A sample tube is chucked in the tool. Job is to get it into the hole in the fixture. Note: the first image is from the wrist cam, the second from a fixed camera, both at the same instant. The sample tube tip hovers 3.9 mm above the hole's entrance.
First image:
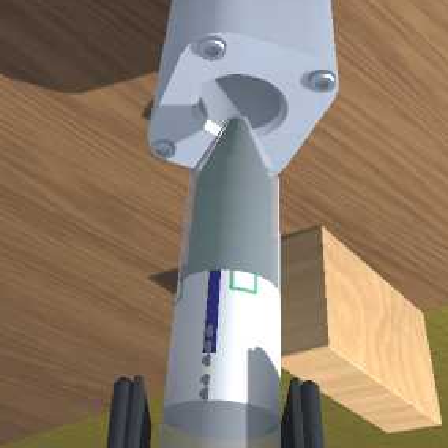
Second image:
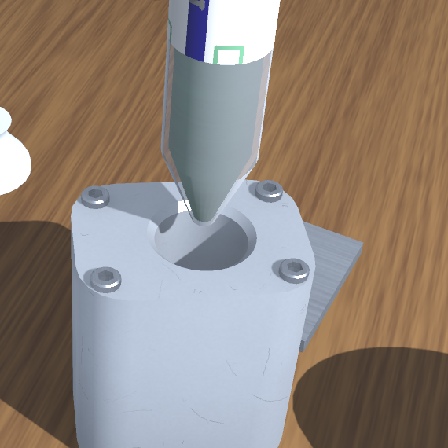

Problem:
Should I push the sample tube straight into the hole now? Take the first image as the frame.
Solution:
Yes. It's lined up and straight, so guide it straight in.
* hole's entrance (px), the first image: (239, 108)
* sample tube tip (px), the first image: (237, 121)
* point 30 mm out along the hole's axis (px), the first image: (233, 219)
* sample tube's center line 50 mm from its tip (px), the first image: (225, 338)
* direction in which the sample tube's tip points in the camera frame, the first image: [0.07, -0.69, 0.72]
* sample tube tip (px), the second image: (203, 218)
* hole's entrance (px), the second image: (202, 233)
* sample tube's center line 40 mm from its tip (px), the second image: (219, 47)
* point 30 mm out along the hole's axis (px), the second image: (213, 112)
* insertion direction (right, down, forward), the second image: [-0.07, 0.73, 0.68]
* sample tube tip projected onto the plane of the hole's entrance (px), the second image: (201, 233)
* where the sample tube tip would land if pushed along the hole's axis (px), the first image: (238, 108)

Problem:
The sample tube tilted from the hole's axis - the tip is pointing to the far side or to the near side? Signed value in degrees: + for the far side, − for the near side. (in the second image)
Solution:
0
